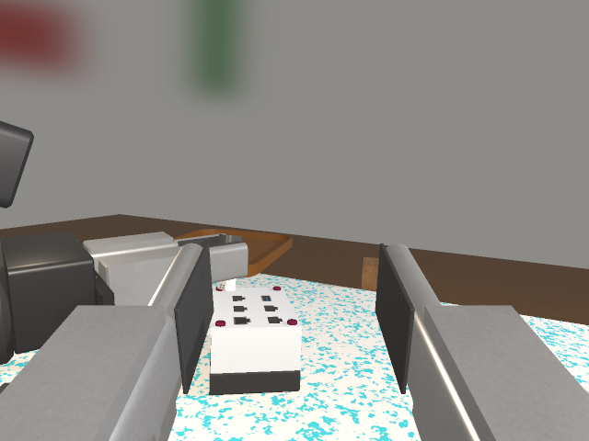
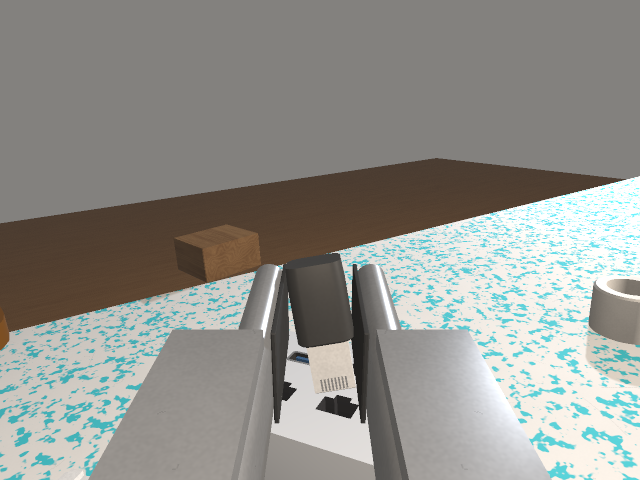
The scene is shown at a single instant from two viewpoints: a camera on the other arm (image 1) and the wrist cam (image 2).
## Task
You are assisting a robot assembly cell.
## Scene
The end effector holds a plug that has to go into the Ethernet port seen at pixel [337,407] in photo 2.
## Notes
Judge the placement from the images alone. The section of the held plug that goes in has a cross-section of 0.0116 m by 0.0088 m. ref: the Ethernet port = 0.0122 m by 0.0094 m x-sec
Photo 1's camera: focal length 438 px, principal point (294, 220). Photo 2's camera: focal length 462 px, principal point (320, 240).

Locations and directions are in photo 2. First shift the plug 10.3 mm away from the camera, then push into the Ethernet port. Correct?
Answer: No. Tilt the plug's top 7° right and 8° toward the camera, pivoting on its tip. Roll it 26° clockwise, as seen from its top. Then make that move, and push it straight in.
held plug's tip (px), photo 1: (225, 289)
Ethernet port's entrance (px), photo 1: (238, 308)
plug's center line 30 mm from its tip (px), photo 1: (229, 245)
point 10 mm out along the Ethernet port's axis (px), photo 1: (239, 294)
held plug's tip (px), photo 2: (335, 385)
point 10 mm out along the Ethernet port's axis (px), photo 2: (335, 379)
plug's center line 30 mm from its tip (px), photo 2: (317, 285)
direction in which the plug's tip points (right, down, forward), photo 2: [0.17, 0.97, 0.16]
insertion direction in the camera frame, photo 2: [0.05, 0.95, 0.30]
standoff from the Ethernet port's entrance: 15.1 mm
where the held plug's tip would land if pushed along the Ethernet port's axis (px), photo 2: (337, 429)
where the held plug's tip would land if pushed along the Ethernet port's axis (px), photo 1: (225, 311)
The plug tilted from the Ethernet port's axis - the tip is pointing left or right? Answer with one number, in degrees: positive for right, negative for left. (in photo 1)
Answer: -3
